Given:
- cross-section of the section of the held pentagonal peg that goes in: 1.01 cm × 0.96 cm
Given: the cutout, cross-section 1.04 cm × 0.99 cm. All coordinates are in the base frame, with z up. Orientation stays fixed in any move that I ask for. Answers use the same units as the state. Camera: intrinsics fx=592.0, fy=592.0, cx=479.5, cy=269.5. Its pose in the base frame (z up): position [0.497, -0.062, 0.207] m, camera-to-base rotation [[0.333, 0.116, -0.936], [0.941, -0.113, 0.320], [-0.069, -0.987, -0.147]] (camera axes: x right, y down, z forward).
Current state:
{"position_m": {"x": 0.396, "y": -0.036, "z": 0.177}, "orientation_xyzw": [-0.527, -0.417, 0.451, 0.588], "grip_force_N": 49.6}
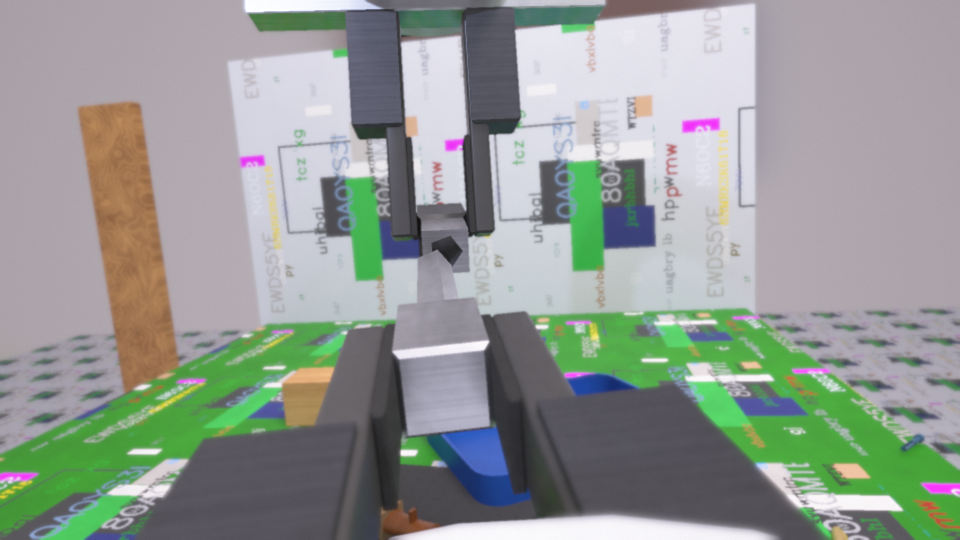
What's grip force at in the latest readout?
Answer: 49.6 N
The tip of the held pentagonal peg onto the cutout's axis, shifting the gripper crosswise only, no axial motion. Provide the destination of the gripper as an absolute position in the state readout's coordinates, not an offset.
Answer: {"x": 0.397, "y": -0.032, "z": 0.178}
